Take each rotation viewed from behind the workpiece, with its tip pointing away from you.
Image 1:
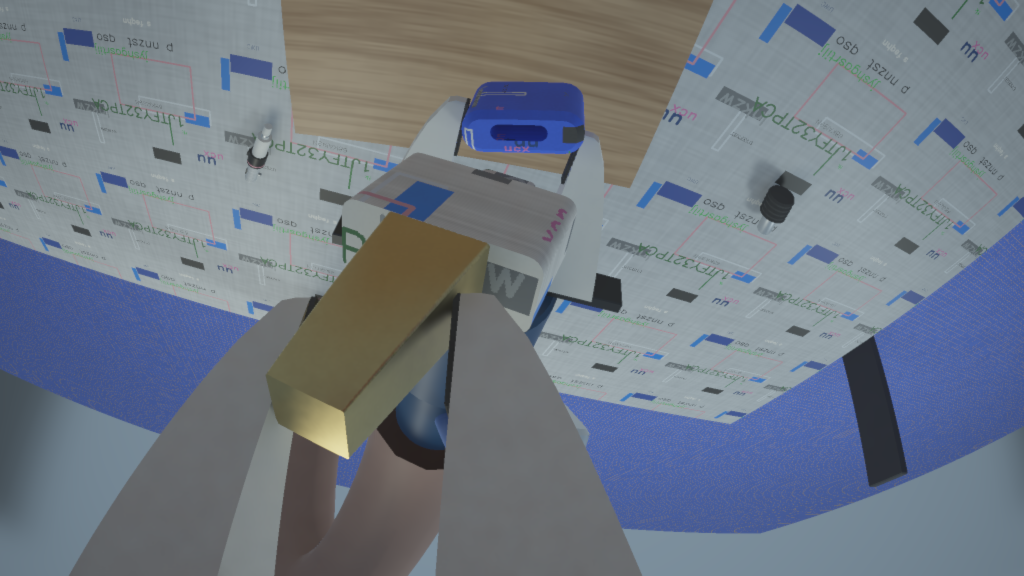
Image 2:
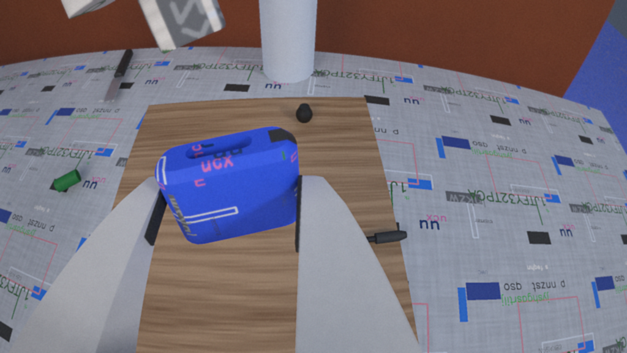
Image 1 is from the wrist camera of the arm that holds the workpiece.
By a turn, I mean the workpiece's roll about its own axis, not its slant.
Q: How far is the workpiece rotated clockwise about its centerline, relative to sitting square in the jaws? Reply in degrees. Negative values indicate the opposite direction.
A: +12.4
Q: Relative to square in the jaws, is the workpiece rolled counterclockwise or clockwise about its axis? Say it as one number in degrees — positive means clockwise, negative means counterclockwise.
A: +12.4
